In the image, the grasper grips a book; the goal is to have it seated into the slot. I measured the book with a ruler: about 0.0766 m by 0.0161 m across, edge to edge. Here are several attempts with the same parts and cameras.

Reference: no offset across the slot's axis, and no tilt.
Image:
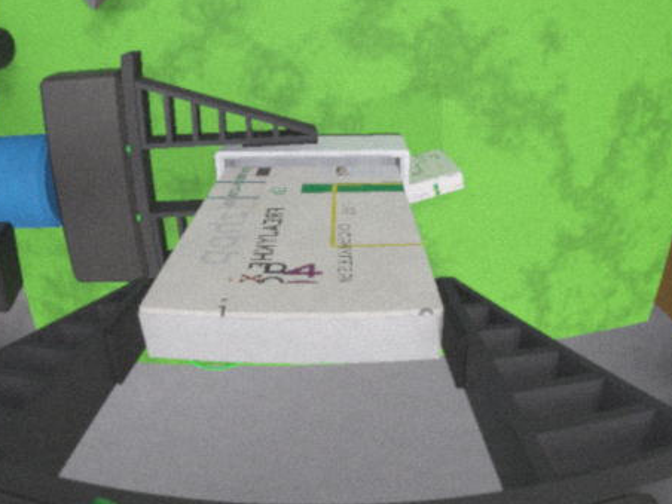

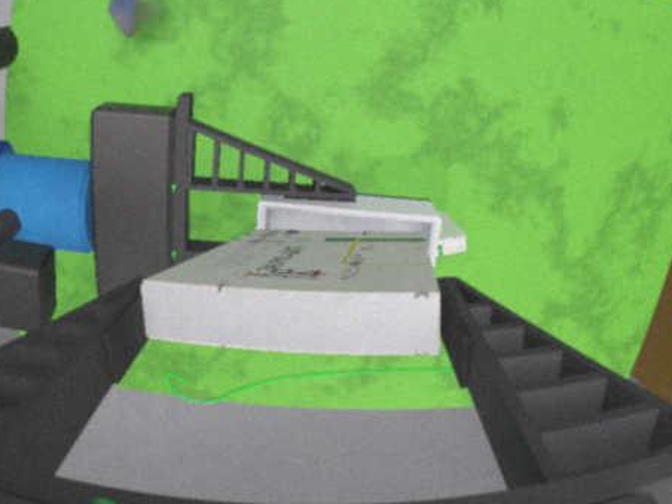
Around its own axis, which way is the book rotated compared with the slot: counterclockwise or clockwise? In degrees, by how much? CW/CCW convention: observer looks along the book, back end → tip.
Counterclockwise, 7°
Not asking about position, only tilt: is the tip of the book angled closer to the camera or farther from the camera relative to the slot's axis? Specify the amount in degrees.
Farther, 13°
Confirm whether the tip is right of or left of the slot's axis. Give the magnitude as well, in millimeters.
Left, 4.1 mm
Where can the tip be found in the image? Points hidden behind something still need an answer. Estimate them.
(339, 247)
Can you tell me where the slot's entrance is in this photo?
(348, 237)
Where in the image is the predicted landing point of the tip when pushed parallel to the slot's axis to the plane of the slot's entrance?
(339, 238)
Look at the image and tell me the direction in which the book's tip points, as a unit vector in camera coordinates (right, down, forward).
[0.03, 0.06, 1.00]

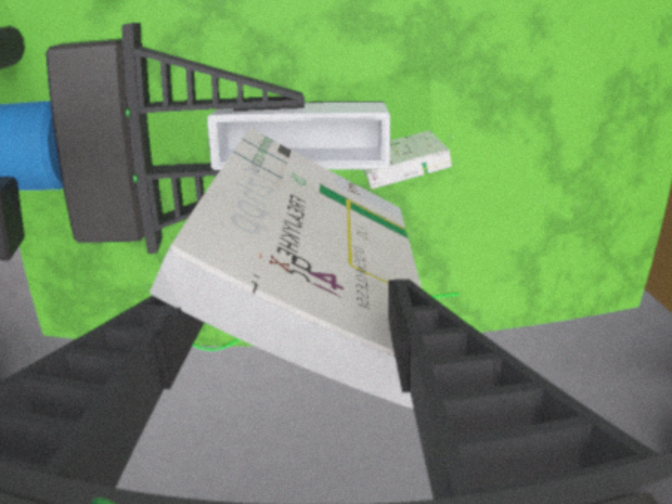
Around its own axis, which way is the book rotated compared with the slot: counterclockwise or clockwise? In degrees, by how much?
Clockwise, 31°
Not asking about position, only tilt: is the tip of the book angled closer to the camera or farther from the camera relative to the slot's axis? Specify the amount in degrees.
0°
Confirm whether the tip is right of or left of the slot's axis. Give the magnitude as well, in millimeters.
Right, 12.7 mm
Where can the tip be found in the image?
(317, 182)
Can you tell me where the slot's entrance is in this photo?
(298, 142)
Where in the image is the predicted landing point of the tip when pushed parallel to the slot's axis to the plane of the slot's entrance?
(319, 167)
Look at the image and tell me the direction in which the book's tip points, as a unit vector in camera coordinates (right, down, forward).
[-0.09, -0.25, 0.96]

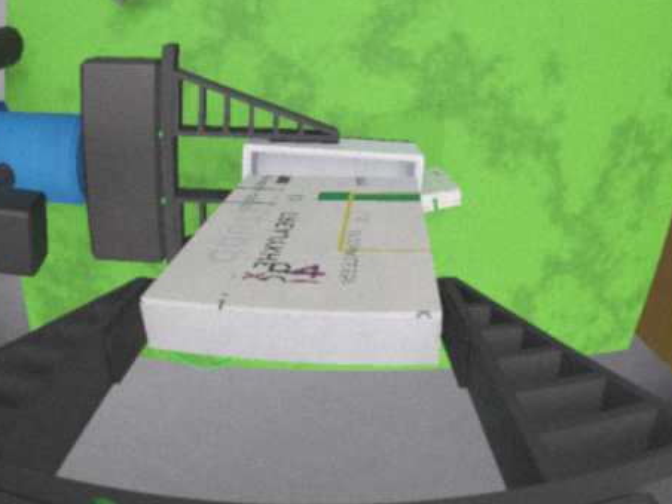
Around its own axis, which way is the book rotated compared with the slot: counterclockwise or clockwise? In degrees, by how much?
Counterclockwise, 5°
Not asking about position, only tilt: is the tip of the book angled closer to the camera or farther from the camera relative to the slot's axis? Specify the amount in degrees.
0°
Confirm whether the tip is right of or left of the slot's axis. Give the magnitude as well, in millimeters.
Right, 0.2 mm
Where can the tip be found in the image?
(331, 192)
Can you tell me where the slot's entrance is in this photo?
(332, 177)
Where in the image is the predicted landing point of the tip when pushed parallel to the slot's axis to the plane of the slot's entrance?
(332, 179)
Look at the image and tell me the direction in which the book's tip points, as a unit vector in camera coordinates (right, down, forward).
[0.00, -0.20, 0.98]

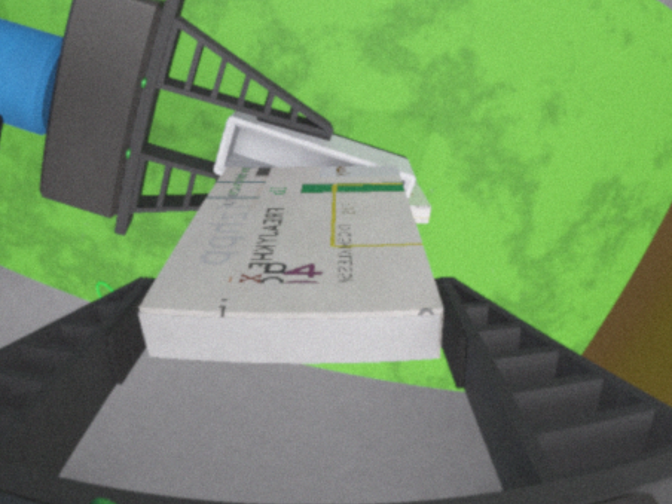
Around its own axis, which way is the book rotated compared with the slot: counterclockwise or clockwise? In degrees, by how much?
Counterclockwise, 19°
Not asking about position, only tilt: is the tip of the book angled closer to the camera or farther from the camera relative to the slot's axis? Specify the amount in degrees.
0°
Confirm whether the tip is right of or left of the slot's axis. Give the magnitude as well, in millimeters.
Left, 0.6 mm
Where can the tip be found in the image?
(311, 182)
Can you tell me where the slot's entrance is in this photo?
(314, 175)
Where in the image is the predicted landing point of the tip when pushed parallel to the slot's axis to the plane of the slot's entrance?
(311, 182)
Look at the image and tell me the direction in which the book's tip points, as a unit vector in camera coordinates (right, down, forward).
[-0.09, -0.25, 0.96]

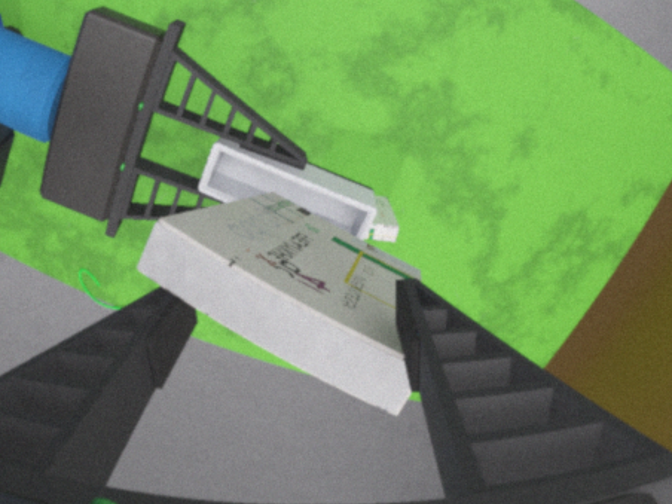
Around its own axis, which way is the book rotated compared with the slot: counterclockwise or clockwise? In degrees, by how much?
Clockwise, 3°
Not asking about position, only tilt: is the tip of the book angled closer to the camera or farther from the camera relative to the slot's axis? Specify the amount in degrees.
Farther, 16°
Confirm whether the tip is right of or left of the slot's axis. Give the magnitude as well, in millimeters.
Right, 27.3 mm
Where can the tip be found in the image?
(338, 246)
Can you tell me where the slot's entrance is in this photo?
(286, 200)
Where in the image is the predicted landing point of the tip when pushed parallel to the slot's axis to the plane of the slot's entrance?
(338, 221)
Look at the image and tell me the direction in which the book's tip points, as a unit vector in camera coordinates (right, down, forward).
[0.04, 0.05, 1.00]
